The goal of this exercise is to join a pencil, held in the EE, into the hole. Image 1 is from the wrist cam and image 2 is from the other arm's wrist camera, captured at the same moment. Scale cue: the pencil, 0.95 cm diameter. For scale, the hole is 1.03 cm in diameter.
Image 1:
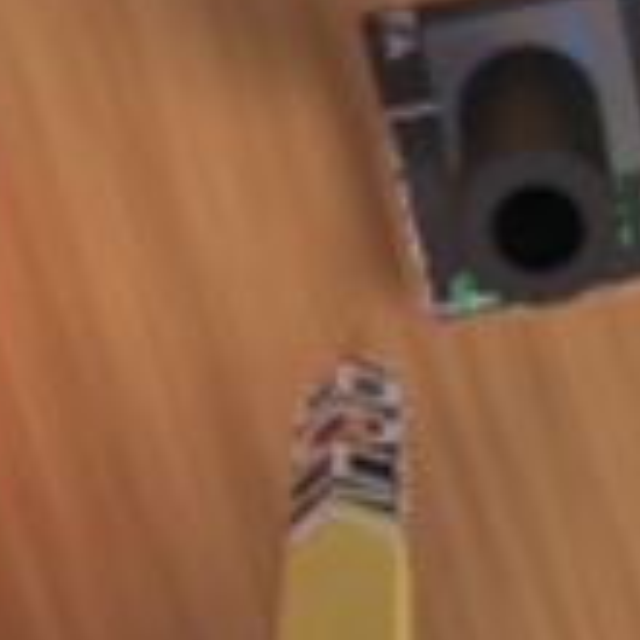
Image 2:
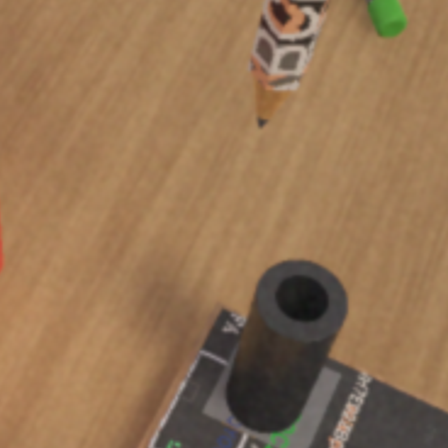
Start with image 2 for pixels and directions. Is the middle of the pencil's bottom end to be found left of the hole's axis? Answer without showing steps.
yes
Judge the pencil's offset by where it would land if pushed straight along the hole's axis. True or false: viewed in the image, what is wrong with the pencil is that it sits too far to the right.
False
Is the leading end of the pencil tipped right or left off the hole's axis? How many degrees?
2° left
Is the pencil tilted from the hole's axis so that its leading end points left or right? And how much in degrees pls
2° left
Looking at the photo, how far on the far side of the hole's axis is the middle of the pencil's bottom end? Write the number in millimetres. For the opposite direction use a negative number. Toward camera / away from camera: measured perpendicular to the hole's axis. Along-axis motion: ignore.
+7.6
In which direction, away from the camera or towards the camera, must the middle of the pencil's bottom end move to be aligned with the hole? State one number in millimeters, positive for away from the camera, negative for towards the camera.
-7.6
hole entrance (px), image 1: (538, 229)
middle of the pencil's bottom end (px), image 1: (356, 338)
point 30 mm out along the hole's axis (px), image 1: (545, 331)
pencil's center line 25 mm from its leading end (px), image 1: (352, 448)
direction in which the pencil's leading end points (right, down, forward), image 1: [0.02, -0.26, 0.96]
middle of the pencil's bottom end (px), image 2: (260, 126)
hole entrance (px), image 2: (302, 298)
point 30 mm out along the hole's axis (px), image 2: (335, 209)
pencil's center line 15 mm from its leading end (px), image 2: (278, 67)
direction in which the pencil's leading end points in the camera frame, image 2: [-0.10, 0.52, 0.85]
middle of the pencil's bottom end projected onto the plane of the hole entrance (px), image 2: (232, 241)
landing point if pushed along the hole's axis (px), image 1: (372, 216)
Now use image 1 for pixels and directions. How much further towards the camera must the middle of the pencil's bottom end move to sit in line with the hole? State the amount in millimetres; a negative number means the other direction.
-1.0
